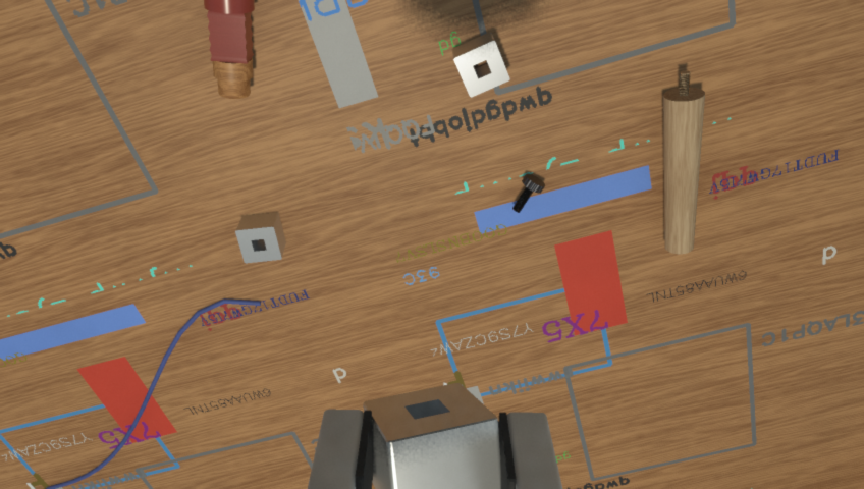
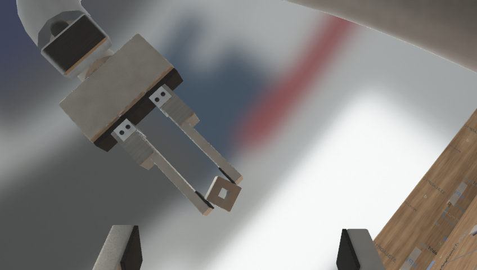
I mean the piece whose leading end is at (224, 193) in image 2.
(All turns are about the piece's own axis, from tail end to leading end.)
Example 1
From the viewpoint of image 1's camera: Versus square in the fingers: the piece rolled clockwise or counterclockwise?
Counterclockwise
